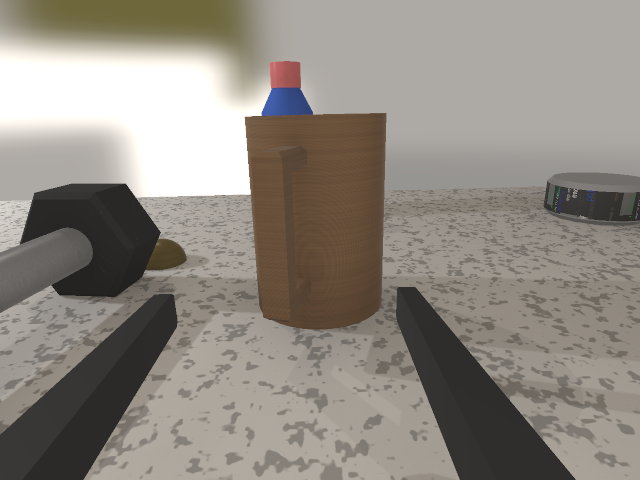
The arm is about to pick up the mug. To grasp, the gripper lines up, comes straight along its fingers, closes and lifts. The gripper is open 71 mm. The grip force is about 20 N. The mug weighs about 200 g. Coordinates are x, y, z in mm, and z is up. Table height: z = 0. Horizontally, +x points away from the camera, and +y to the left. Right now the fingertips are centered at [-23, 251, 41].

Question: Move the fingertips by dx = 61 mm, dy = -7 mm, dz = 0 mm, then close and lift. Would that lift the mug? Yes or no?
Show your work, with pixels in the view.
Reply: Open fingertips: [236, 247] and [388, 242]
Their height above the table: 41 mm
Way in: clear.
The fingers overlap it by 34 mm from their tips.
Width at the pads: 11 mm
Once gripped, the pads press on it head-on.
Weight: about 200 g
Center of mass: [314, 226]
The pads can hold that.
Answer: Yes
